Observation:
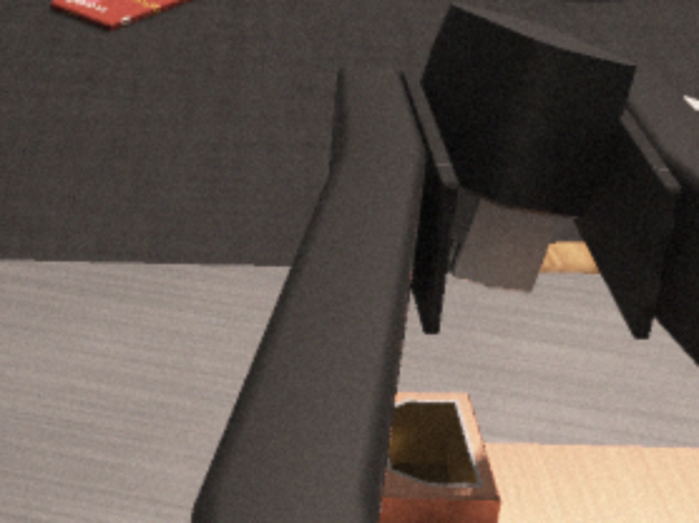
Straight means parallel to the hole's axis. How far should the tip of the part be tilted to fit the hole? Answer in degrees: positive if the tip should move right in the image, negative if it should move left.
+11°
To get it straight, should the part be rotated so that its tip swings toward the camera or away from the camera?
Away from the camera
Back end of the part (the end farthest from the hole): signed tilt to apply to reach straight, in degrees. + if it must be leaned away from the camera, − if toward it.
-16°
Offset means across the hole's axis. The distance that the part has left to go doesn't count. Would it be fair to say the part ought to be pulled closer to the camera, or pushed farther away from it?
pulled
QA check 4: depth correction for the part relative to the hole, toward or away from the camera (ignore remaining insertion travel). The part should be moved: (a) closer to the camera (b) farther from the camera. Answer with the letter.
a
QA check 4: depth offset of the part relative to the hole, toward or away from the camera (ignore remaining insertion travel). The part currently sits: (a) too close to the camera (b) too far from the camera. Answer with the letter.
b
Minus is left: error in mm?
1 mm
